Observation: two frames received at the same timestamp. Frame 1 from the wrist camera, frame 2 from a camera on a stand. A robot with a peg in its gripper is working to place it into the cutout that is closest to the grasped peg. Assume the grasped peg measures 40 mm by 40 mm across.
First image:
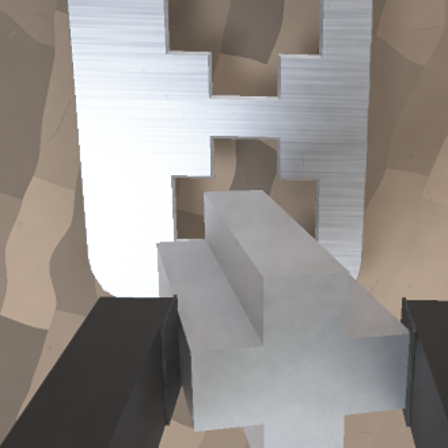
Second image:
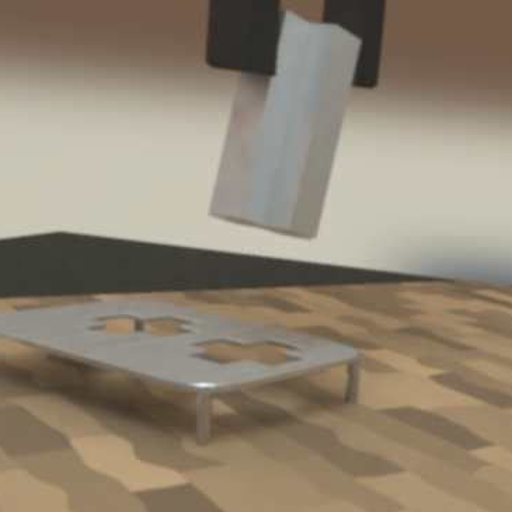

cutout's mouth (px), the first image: [245, 210]
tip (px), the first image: [234, 266]
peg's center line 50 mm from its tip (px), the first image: [275, 333]
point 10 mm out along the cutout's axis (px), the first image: [243, 217]
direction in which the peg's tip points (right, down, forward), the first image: [-0.27, -0.34, 0.90]
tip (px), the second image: [261, 226]
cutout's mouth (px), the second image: [246, 349]
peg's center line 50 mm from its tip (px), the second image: [291, 95]
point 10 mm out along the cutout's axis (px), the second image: [247, 324]
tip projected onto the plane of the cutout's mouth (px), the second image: [256, 352]
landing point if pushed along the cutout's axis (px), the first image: [246, 225]

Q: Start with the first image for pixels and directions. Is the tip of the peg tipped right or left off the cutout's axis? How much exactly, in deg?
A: left, 14 degrees

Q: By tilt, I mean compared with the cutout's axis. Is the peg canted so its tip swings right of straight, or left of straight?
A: Left

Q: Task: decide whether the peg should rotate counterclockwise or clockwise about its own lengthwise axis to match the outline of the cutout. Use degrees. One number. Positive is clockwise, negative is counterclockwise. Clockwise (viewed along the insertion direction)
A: 0

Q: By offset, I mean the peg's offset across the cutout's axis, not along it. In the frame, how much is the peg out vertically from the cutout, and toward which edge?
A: 5 mm, toward the bottom edge

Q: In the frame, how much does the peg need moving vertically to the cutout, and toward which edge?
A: 5 mm, toward the top edge

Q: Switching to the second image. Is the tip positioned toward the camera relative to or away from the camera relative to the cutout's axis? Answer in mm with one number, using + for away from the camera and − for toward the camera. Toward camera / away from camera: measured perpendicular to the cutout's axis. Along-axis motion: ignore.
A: -3

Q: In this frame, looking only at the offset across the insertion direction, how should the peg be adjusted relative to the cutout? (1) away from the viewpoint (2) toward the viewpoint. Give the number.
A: 1

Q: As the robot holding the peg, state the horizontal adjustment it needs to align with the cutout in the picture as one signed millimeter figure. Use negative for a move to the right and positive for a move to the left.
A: +4 mm

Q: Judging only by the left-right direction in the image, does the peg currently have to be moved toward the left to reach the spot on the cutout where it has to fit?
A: Yes
